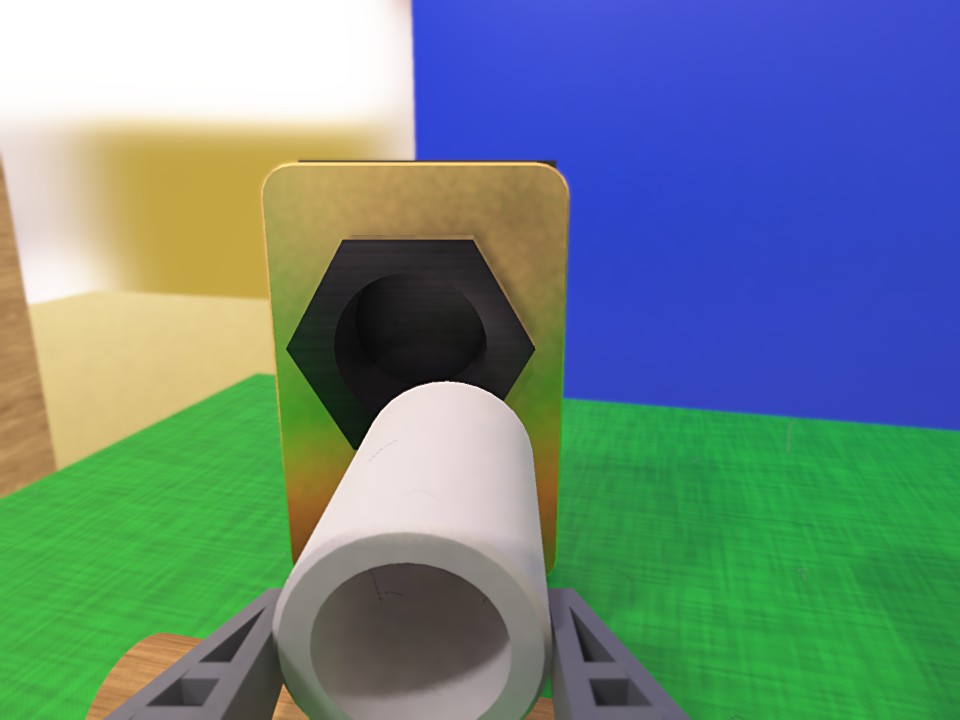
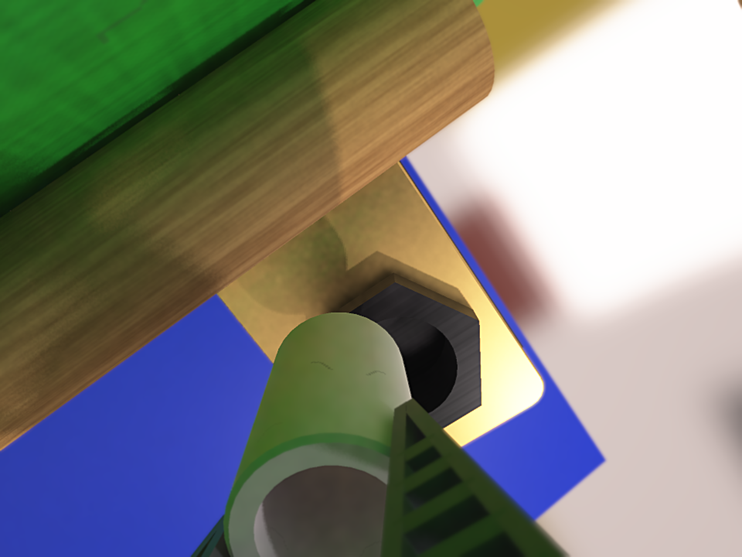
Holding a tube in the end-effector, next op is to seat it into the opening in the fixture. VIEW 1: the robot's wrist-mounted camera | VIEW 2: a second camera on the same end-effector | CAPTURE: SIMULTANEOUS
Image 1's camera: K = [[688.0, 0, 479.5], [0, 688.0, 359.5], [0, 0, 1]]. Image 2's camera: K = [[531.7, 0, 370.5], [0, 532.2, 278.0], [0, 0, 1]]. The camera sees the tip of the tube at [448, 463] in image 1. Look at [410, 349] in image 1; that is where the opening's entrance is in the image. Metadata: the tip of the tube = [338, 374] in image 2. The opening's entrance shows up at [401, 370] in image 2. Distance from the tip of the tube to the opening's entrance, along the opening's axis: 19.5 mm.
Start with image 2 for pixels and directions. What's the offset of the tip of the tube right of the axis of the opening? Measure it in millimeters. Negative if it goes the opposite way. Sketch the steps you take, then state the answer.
Tip at [338, 374], opening at [401, 370]
Gap along the axis ≈ 19.5 mm
Pushed straight in, it lands at [343, 341]
Its miss has a component of 57.9 px left
Scale that way ≈ 3.77 px/mm
Offset = 57.9 / 3.77 = 15.4 mm
So: -15.4
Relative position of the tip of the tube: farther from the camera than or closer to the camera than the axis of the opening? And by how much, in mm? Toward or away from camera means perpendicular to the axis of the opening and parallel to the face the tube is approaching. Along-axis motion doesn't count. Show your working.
Image 2: tip at [338, 374], opening at [401, 370]
Image 1: tip at [448, 463], opening at [410, 349]
Let g be the gap along the axis, d the offset away from image 2's camera, and s the offset to the right in image 2
s ≈ -15.4 mm
In image 2 it looks -0.8 mm out along the axis: 0.43 g + 0.9 d + 0.11 s = -0.8
In image 1 it looks 16.3 mm out along the axis: 0.27 g - 0.94 d - 0.21 s = 16.3
Solving: g = 19.5 mm, d = -8.3 mm
So: closer, 8.3 mm
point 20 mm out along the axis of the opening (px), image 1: [399, 379]
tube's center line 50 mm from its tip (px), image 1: [410, 652]
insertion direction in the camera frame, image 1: [0.00, -0.27, 0.96]
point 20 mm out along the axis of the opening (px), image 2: [406, 407]
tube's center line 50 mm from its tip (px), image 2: [331, 532]
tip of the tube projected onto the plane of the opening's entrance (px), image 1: [452, 423]
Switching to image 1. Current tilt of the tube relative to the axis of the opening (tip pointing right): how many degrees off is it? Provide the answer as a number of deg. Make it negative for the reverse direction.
2
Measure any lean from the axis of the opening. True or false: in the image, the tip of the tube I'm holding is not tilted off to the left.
True
